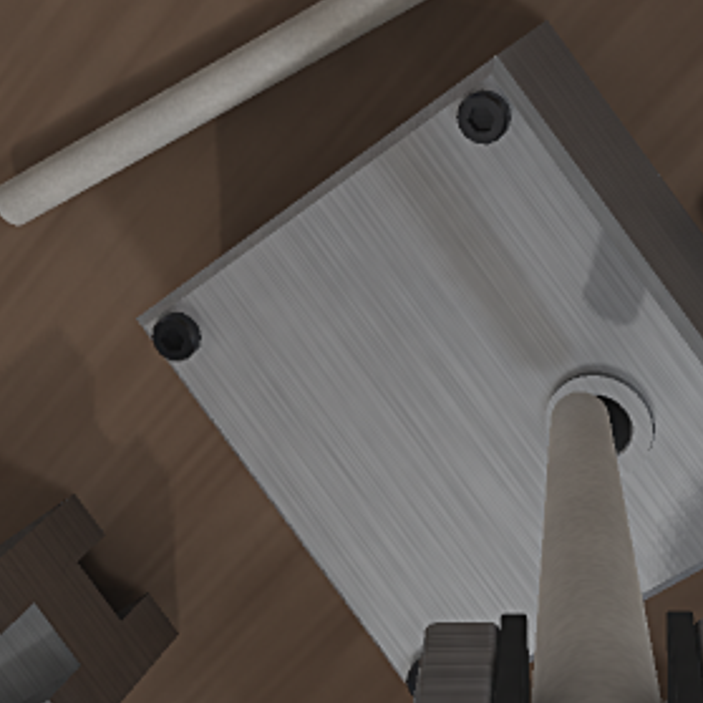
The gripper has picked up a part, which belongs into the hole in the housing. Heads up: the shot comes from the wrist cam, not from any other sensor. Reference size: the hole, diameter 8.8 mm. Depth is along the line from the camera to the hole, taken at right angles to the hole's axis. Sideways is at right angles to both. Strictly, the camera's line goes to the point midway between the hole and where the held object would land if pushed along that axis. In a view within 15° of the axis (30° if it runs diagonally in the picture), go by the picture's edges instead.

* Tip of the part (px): (580, 421)
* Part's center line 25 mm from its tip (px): (582, 459)
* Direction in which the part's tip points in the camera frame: [0.02, 0.07, 1.00]
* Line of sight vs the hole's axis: 28°
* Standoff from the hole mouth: 9.5 mm
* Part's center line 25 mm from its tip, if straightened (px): (528, 520)
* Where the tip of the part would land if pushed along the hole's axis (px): (596, 390)

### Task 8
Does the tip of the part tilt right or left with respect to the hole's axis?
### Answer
Left

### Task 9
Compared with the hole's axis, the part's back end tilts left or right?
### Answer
Right

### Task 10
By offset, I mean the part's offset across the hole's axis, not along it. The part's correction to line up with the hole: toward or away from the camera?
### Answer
Away

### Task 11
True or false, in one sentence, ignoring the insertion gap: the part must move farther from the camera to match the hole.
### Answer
True, it must move farther from the camera.

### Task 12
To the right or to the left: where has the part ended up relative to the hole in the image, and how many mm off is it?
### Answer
To the left, 2.4 mm

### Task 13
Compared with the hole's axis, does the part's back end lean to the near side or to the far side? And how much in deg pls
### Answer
21° to the near side
